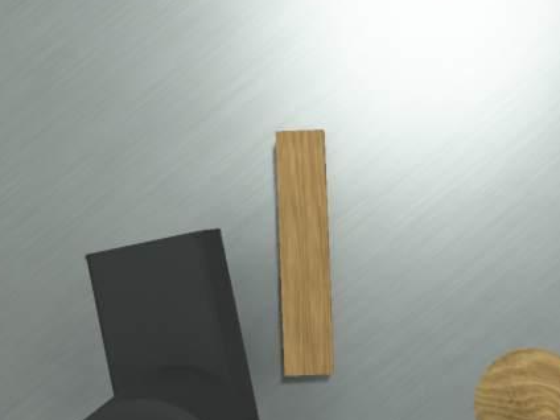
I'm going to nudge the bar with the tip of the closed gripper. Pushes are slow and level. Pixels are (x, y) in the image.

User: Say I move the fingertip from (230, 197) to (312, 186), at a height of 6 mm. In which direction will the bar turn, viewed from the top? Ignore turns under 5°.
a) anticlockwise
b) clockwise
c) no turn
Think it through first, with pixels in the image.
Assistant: In the image, it goes mostly right.
The center of mass is at (305, 251).
The push's line passes above the center of mass.
Pushing right, above the center of mass, turns it clockwise.
Answer: b
